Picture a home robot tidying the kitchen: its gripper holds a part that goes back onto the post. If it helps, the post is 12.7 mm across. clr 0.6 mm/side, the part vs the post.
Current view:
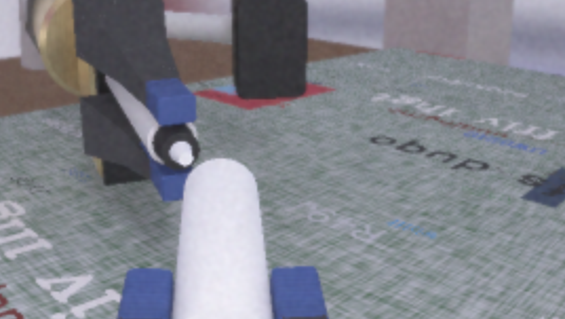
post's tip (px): (186, 159)
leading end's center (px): (220, 191)
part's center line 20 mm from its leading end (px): (221, 234)
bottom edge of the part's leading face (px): (220, 223)
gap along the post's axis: 29 mm
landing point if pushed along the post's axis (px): (187, 148)

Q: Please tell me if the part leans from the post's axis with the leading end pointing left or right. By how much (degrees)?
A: right, 18°

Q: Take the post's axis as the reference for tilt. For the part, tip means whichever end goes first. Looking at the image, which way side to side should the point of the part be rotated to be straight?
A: Left

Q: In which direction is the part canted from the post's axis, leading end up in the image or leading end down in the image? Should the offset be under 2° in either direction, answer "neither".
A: neither

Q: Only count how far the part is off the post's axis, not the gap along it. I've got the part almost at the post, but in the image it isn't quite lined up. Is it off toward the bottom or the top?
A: top

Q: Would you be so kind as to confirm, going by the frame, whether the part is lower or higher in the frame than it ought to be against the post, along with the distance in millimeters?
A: Higher, 3 mm
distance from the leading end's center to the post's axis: 3 mm
